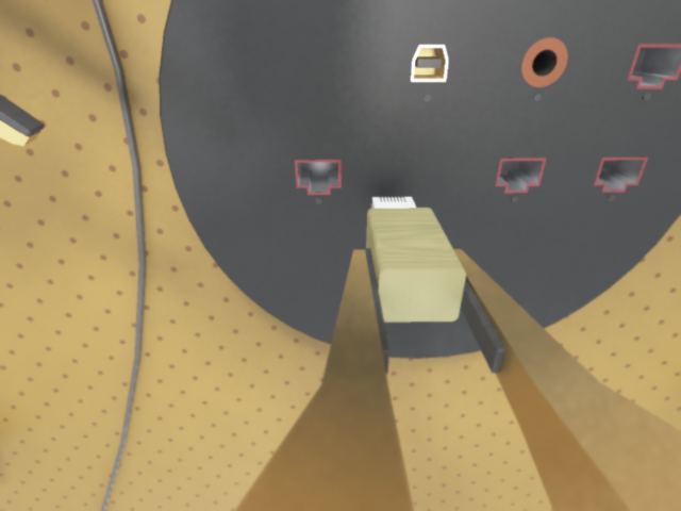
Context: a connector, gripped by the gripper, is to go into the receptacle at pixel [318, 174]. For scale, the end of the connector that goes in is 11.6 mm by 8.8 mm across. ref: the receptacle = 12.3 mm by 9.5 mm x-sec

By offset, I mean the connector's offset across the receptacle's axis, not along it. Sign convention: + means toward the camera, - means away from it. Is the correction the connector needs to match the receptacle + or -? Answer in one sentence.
The correction is +.
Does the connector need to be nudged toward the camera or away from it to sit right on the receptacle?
Toward it
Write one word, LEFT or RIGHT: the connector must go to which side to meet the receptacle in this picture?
LEFT
